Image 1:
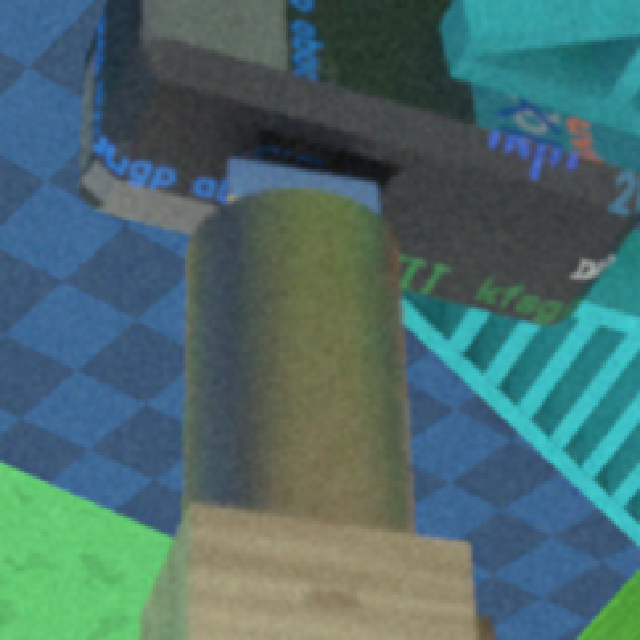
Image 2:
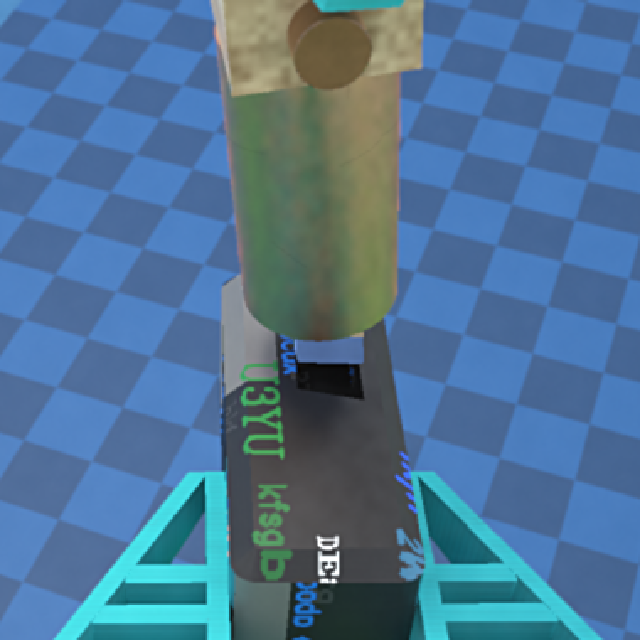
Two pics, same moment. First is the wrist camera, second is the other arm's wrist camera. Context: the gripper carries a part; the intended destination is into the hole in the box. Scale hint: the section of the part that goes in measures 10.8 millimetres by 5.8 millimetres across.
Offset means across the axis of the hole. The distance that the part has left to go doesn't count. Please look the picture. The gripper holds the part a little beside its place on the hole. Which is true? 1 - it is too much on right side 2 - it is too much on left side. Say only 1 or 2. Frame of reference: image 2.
2
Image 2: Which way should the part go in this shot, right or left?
It should go right.
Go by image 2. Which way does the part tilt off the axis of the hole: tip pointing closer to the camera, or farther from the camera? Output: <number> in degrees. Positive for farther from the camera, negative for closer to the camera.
2
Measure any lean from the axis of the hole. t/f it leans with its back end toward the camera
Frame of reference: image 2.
true
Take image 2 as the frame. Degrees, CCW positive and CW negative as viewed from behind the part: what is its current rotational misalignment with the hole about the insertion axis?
6°
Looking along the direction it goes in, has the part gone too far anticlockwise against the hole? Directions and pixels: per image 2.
Yes
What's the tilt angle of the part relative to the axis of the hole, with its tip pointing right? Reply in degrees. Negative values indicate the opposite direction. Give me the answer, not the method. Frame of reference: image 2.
6
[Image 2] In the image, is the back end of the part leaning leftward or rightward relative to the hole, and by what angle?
Leftward, 6°
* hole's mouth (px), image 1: (316, 178)
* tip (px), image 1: (291, 197)
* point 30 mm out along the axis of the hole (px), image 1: (336, 504)
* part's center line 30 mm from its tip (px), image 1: (299, 561)
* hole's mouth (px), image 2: (327, 360)
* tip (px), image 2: (321, 331)
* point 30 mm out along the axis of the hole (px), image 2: (357, 68)
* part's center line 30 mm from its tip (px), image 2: (307, 38)
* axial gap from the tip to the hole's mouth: 2.1 mm
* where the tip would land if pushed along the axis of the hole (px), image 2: (320, 347)
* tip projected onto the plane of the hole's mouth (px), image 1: (290, 177)
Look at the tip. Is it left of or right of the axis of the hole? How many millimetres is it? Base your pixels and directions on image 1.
left, 1.8 mm
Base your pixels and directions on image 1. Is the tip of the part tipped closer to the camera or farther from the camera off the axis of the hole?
closer
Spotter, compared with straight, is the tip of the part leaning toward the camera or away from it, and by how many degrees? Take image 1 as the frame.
Toward the camera, 6°
